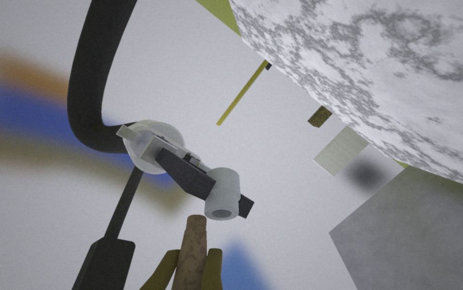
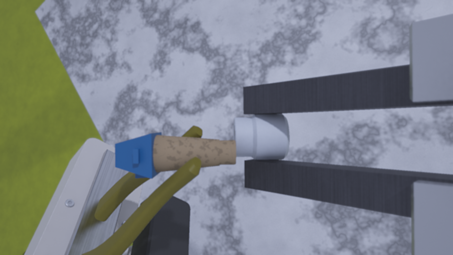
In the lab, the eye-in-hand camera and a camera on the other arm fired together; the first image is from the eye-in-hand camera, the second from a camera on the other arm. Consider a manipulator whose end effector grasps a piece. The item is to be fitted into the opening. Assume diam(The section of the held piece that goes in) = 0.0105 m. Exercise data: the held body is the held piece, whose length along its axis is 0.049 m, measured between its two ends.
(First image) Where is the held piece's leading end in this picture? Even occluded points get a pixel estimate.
(197, 218)
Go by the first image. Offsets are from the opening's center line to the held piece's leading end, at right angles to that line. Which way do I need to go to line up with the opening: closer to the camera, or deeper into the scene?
Closer to the camera.
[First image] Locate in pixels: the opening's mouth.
(221, 214)
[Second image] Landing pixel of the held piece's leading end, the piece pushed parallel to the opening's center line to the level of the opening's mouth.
(235, 152)
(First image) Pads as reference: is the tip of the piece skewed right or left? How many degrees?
0°
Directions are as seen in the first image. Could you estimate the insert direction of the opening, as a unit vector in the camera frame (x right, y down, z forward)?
[-0.02, -0.73, 0.69]
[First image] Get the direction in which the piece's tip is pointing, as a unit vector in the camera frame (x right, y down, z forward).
[-0.02, -0.73, 0.69]
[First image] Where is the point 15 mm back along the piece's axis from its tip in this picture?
(193, 249)
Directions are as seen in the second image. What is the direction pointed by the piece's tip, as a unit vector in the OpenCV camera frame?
[1.00, -0.01, 0.02]
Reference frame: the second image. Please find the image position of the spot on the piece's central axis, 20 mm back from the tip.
(188, 153)
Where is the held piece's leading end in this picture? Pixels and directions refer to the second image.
(235, 152)
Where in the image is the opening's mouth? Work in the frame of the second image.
(234, 137)
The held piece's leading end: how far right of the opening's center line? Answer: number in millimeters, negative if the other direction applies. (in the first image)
-13.0
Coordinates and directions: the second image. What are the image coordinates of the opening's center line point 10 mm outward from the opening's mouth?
(213, 137)
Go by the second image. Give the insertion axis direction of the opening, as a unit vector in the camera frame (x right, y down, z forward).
[1.00, -0.01, 0.02]
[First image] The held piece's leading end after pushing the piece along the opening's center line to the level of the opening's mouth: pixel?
(197, 217)
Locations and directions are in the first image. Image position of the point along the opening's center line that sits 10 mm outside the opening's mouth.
(221, 234)
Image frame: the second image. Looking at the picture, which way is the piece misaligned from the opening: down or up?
Down
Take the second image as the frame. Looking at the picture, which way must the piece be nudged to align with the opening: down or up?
Up
